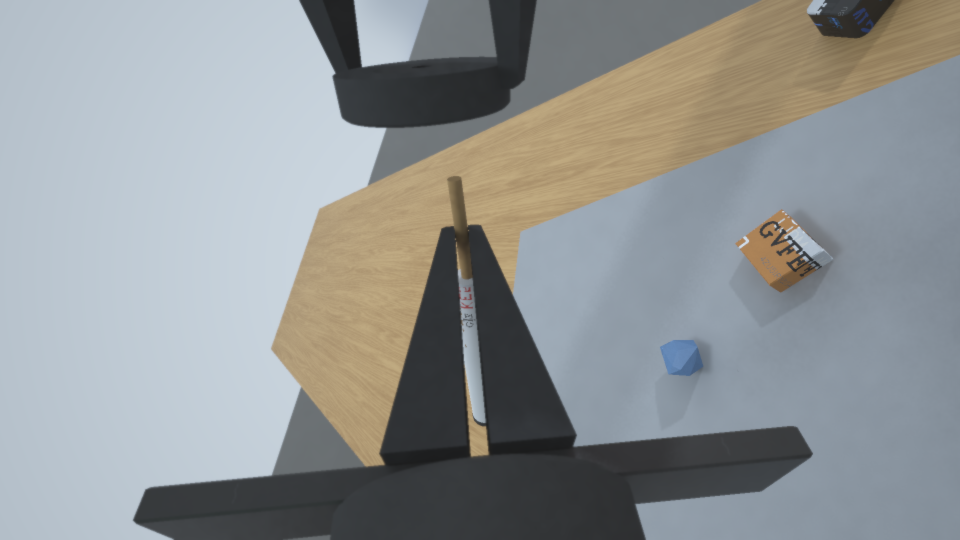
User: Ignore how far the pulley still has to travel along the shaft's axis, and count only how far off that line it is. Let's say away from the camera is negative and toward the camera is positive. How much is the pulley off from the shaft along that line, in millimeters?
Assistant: +8.9 mm

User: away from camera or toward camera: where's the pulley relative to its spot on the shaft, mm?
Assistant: toward camera, 8.9 mm

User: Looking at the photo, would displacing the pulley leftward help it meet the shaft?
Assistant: No

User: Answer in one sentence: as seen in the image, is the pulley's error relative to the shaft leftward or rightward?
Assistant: Its error is leftward.

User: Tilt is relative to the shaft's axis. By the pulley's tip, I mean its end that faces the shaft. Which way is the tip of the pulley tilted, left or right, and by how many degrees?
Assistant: Left, 2 degrees

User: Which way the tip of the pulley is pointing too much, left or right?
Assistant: It points too much to the left.

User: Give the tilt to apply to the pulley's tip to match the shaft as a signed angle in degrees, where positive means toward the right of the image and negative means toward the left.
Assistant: +2°

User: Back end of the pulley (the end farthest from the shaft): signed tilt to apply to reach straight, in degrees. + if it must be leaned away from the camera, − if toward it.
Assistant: -3°

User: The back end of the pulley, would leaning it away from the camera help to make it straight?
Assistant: No

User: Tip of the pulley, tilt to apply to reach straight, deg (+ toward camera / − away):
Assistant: -3°
